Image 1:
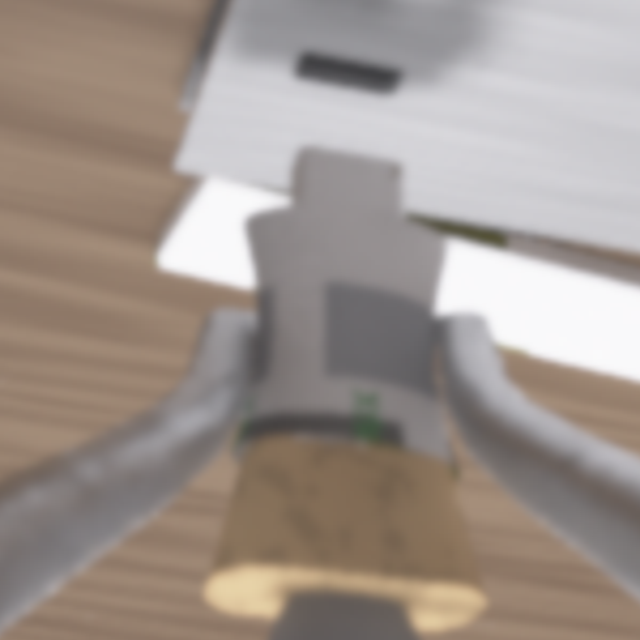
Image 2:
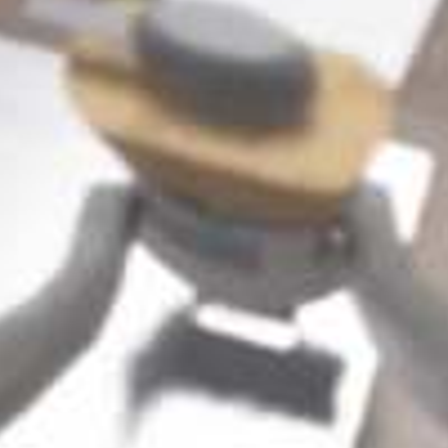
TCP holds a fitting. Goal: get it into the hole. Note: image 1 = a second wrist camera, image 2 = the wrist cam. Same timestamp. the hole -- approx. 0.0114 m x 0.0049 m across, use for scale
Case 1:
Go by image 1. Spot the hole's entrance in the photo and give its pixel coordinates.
[348, 74]

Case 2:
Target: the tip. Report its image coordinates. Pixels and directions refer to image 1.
[347, 164]

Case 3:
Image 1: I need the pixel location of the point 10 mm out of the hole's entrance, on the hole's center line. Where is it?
[348, 151]

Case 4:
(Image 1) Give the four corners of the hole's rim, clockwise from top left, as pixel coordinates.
[302, 49], [407, 70], [393, 98], [290, 78]

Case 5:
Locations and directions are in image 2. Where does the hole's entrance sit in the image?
[245, 310]

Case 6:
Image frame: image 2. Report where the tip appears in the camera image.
[244, 277]

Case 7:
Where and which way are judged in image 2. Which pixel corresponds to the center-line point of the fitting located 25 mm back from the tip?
[236, 190]

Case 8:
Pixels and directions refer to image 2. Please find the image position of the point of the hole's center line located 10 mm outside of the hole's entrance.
[243, 282]

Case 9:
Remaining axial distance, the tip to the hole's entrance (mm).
11.7 mm

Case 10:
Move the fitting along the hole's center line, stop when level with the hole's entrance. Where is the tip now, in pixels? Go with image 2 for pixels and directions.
[246, 310]

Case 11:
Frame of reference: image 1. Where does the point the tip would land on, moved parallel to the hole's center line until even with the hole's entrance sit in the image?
[347, 74]

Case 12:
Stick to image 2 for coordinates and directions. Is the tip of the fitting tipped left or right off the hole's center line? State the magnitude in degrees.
0°

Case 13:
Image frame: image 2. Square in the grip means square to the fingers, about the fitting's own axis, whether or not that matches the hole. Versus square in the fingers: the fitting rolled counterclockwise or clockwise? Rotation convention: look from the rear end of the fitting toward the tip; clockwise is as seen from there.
Clockwise

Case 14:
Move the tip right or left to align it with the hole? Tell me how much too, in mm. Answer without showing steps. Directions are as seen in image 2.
0.1 mm left

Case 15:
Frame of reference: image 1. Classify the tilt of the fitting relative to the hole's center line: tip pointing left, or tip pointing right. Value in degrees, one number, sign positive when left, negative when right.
0

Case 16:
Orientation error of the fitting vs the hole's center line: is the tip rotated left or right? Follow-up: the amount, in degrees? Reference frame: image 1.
0°
